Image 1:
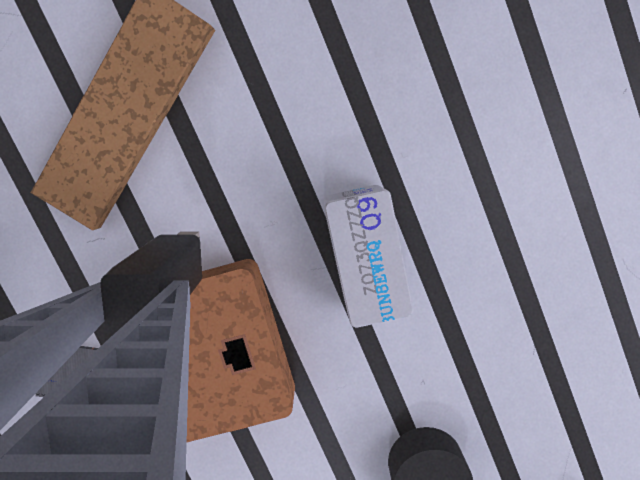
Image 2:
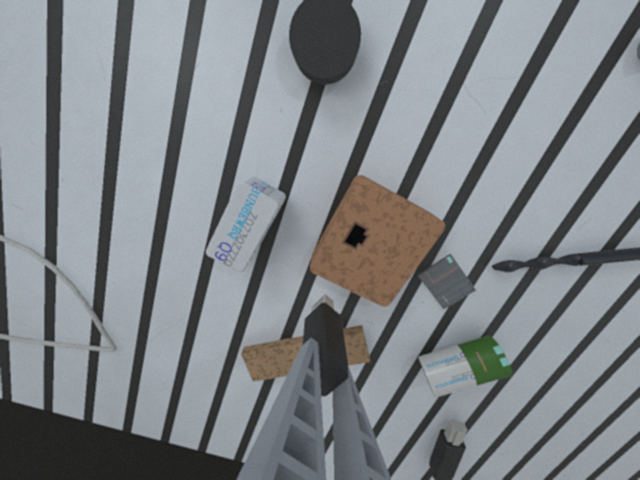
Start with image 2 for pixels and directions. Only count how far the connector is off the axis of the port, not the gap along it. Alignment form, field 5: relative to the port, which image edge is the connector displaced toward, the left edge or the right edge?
Left edge

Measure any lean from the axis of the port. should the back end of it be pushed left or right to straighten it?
left

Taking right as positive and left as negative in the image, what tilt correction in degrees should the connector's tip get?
2°

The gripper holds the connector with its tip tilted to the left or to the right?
The tip is tilted to the left.

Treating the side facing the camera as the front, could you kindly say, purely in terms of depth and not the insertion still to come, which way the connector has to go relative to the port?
Toward the front

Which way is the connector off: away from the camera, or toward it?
away

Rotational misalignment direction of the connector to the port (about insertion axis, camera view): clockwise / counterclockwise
clockwise

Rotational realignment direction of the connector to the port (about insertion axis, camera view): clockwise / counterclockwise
counterclockwise

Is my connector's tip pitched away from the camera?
Yes.
